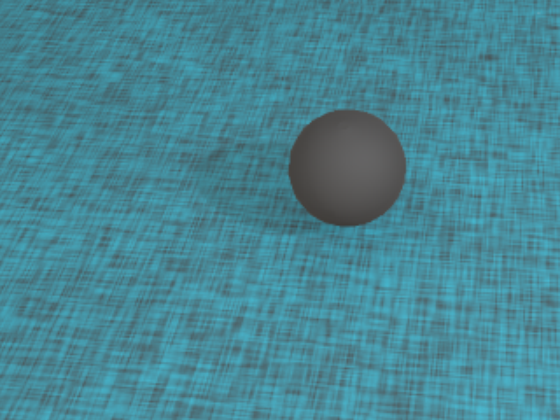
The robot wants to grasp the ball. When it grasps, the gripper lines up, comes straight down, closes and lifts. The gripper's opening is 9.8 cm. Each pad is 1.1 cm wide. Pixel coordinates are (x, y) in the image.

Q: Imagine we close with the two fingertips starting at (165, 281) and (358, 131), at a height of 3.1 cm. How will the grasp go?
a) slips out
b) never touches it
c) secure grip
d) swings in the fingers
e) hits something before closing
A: e
